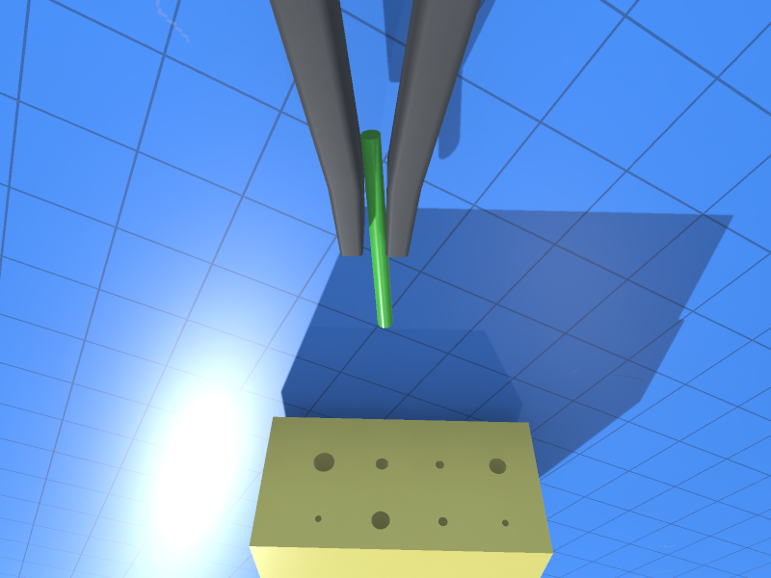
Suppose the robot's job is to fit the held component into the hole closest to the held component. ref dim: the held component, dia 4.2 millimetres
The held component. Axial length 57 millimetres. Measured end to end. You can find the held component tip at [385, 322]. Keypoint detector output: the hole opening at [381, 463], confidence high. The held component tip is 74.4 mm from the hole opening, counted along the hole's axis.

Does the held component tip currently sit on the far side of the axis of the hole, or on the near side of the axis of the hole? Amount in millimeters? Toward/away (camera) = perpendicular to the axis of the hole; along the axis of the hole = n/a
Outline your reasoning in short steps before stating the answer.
Tip at [385, 322], hole at [381, 463]
Gap along the axis ≈ 74.4 mm
Pushed straight in, it lands at [382, 461]
Its miss has a component of 2.1 px to the far side
Scale that way ≈ 2.5 px/mm
Offset = 2.1 / 2.5 = 0.8 mm
Answer: far side, 0.8 mm

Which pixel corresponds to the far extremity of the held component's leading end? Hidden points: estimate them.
[385, 316]

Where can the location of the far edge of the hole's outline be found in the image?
[382, 457]

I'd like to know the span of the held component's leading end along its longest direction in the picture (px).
15 px

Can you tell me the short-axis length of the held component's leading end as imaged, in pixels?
11 px

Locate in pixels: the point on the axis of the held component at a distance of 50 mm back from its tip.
[372, 164]

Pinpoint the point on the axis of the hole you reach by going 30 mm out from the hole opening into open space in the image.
[382, 416]

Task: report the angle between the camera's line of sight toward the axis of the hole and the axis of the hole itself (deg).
29°

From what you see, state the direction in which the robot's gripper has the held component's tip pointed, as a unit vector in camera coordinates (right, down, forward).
[0.05, 0.72, 0.69]
